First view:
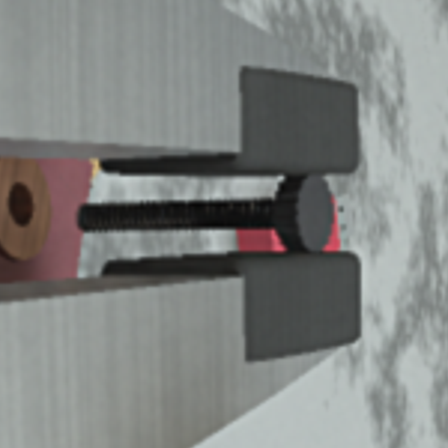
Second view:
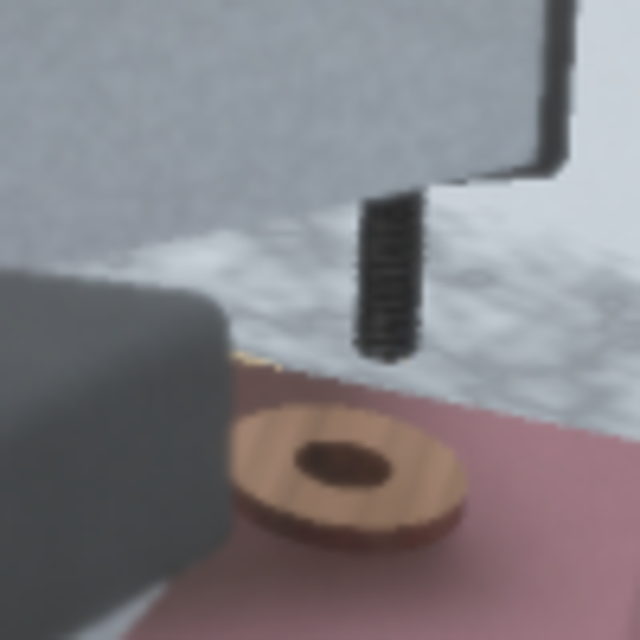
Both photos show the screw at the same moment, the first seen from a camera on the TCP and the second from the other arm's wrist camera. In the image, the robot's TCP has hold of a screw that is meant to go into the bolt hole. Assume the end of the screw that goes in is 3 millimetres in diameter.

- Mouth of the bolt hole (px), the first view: (21, 204)
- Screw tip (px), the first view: (83, 217)
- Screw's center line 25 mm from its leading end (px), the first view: (310, 213)
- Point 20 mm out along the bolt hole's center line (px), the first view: (198, 184)
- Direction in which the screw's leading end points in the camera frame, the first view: [-0.85, -0.04, 0.52]
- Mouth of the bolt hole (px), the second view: (343, 464)
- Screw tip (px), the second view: (386, 348)
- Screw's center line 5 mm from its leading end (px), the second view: (390, 248)
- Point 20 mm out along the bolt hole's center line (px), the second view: (397, 55)
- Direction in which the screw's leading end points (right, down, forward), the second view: [0.02, 0.92, 0.40]
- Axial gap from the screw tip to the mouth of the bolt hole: 6.9 mm
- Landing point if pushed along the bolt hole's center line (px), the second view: (367, 486)
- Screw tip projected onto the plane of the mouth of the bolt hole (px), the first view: (26, 223)
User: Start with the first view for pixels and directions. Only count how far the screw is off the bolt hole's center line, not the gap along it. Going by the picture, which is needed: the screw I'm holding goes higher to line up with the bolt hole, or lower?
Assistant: higher
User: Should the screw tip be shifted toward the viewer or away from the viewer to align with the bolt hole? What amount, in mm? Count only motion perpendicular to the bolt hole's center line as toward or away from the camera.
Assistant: Toward, 0.5 mm
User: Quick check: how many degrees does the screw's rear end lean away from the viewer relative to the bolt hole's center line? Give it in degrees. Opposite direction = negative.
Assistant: -6
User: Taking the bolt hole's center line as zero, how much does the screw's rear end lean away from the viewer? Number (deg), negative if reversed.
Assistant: -6
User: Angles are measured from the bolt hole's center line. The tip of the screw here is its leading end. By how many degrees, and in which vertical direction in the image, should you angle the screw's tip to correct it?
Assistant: 3° down
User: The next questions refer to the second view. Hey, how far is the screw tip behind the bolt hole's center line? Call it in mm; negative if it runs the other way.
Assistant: -1.7
